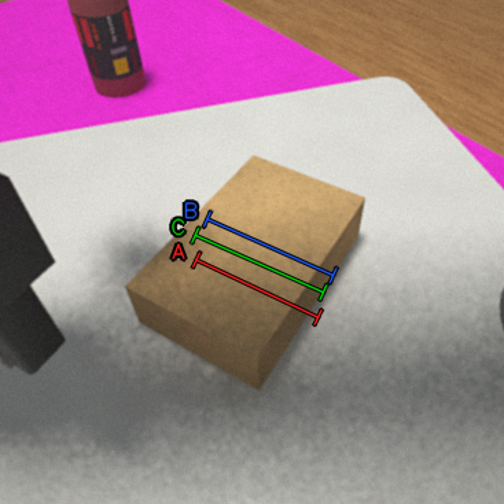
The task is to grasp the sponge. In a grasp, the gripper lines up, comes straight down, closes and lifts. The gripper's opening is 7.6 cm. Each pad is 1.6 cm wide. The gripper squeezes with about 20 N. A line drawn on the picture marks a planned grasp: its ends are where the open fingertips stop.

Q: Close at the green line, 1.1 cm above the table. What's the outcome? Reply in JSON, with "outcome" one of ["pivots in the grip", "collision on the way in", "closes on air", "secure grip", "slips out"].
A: {"outcome": "secure grip"}
